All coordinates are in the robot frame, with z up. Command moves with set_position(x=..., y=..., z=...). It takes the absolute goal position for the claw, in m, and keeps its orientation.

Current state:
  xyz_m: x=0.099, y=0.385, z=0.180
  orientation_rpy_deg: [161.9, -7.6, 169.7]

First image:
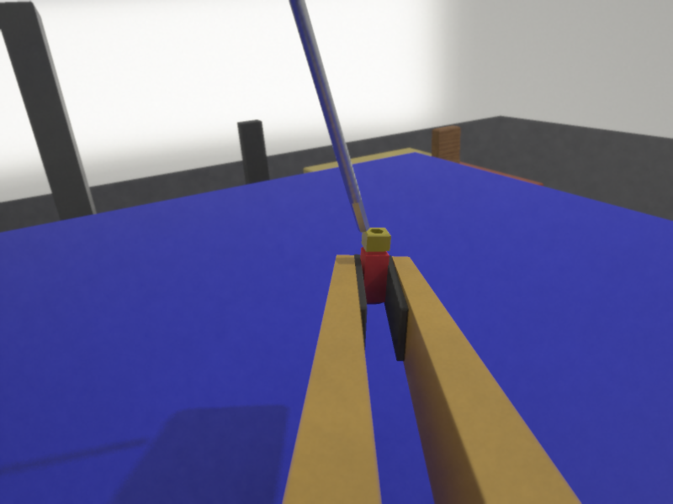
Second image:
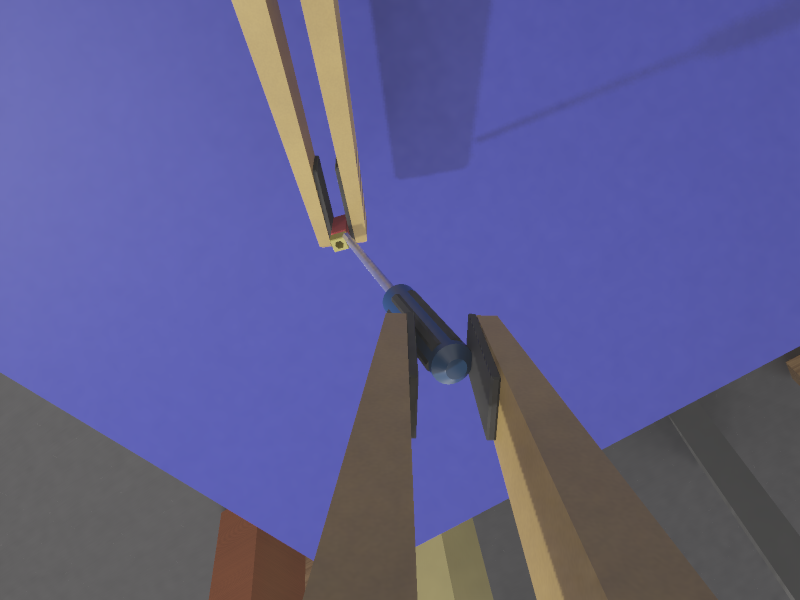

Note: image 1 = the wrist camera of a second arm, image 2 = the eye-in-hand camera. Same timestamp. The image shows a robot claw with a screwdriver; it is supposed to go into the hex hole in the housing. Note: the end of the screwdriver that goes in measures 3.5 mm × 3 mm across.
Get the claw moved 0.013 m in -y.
set_position(x=0.099, y=0.372, z=0.180)
